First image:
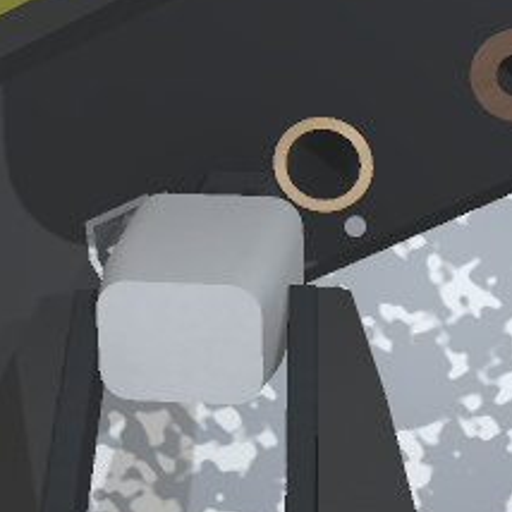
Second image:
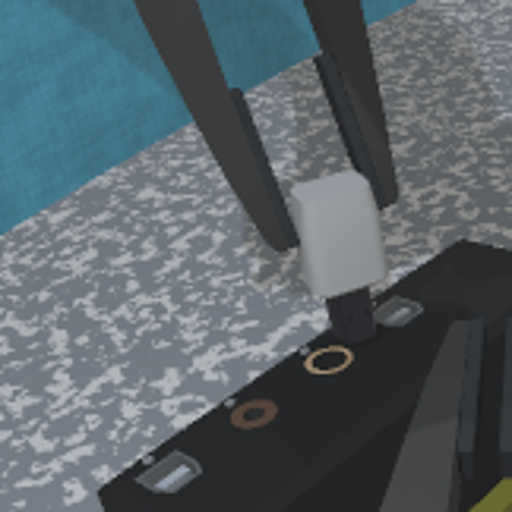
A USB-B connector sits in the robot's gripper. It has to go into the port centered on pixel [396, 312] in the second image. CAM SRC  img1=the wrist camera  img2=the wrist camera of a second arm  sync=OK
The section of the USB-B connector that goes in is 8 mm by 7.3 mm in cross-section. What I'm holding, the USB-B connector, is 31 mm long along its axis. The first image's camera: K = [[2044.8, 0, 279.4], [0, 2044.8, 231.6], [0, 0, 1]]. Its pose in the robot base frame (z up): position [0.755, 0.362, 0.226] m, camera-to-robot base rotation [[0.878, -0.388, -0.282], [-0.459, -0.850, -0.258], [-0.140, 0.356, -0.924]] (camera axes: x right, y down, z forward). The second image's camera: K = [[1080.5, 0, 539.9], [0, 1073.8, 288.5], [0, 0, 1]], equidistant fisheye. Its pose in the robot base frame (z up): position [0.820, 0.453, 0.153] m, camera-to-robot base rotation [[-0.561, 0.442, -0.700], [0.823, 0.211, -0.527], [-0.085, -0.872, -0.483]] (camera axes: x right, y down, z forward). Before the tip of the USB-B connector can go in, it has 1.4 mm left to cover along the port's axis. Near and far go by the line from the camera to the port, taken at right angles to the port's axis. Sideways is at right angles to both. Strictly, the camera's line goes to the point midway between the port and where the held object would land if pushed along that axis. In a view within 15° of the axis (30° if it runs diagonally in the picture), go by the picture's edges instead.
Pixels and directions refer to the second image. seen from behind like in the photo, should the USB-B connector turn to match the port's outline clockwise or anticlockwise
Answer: anticlockwise

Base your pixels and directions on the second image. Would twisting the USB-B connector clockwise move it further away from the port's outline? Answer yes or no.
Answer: Yes

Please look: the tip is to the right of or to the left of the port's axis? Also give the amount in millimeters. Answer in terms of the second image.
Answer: 8.5 mm left

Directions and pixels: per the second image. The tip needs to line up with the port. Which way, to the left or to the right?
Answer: right

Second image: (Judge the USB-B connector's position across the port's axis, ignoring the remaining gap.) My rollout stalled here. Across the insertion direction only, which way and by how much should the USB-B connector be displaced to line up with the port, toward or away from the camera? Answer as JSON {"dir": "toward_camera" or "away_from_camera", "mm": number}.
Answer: {"dir": "away_from_camera", "mm": 7.8}

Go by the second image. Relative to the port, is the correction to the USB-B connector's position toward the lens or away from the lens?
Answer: Away from the lens
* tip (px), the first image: (242, 207)
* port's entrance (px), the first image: (138, 248)
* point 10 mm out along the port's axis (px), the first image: (116, 288)
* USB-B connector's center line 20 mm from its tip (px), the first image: (204, 289)
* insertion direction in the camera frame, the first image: [0.14, -0.36, 0.92]
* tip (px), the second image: (356, 333)
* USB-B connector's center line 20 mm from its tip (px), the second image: (339, 241)
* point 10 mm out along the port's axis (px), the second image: (389, 268)
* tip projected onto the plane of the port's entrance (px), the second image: (358, 339)
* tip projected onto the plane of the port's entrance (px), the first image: (244, 202)
